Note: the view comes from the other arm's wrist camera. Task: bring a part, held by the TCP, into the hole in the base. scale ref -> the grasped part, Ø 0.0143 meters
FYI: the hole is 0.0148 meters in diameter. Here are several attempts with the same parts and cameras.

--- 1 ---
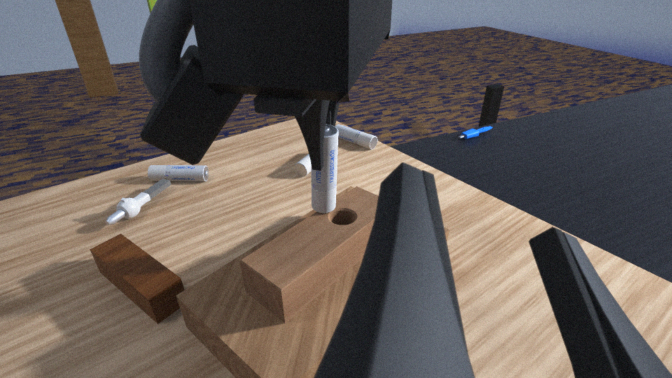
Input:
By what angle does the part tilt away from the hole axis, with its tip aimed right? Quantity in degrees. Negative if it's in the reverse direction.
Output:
-2
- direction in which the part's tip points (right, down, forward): [-0.03, 0.80, 0.59]

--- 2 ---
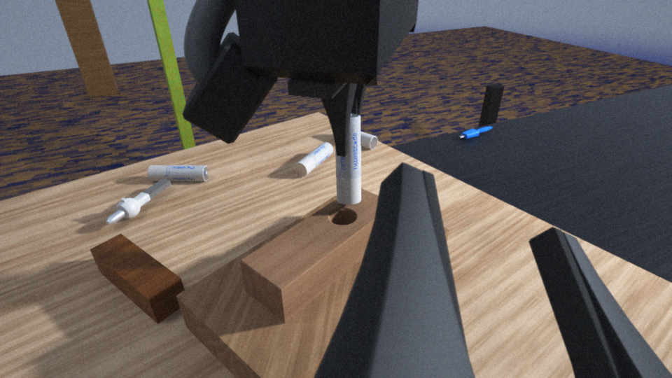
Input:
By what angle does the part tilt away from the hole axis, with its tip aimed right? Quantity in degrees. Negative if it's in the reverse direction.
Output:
2
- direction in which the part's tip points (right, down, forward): [0.03, 0.94, 0.35]

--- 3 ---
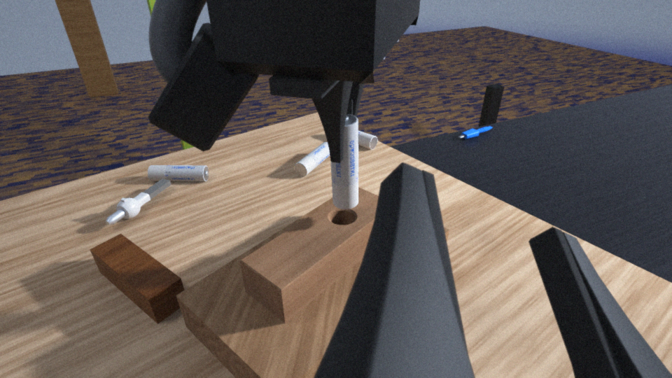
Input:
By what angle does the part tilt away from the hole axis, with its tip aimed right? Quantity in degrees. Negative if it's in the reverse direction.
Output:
2
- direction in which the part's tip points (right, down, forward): [0.04, 0.81, 0.58]

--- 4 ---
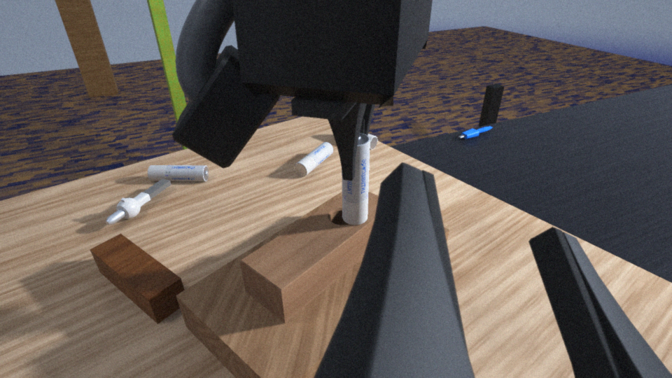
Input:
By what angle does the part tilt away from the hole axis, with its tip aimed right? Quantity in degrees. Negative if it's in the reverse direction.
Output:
1
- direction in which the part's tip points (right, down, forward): [0.02, 0.82, 0.57]

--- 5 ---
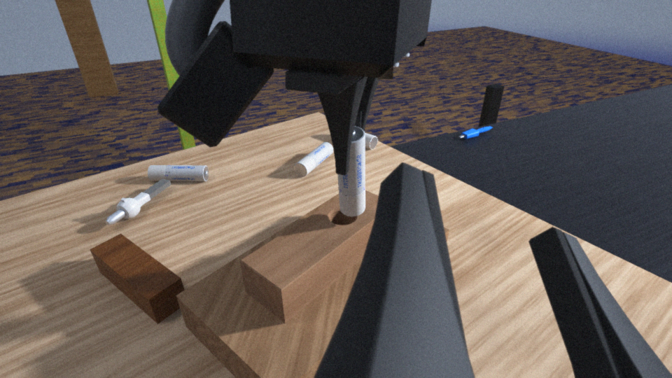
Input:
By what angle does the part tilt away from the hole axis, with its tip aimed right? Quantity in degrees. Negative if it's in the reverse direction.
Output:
2
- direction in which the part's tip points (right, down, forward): [0.05, 0.73, 0.68]

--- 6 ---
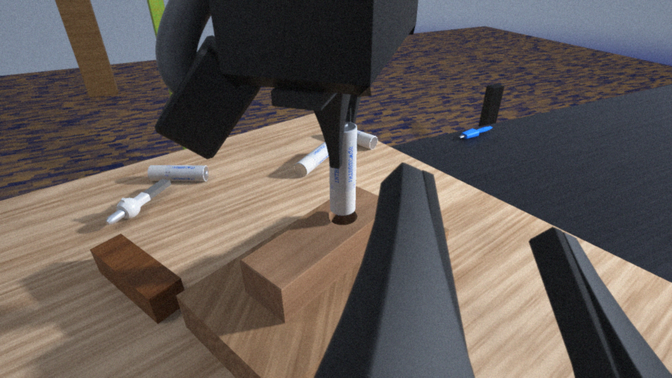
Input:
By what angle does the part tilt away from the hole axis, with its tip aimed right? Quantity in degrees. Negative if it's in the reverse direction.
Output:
0
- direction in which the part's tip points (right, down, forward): [0.01, 0.85, 0.53]

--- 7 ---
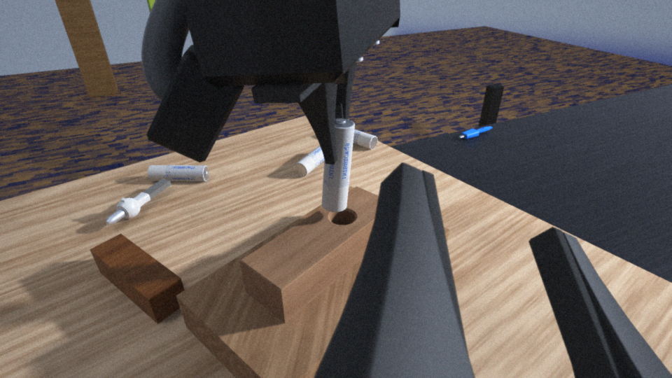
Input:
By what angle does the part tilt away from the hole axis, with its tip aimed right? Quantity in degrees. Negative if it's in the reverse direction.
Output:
-4
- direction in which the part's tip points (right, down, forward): [-0.07, 0.86, 0.51]
